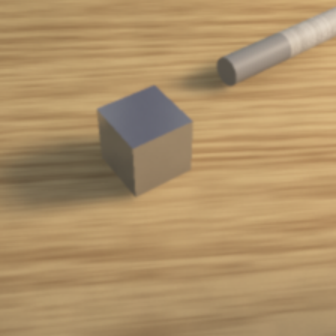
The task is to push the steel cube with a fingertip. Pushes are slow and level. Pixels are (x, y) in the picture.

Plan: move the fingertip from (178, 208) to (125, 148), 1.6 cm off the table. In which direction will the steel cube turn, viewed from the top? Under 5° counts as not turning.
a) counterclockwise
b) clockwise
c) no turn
b
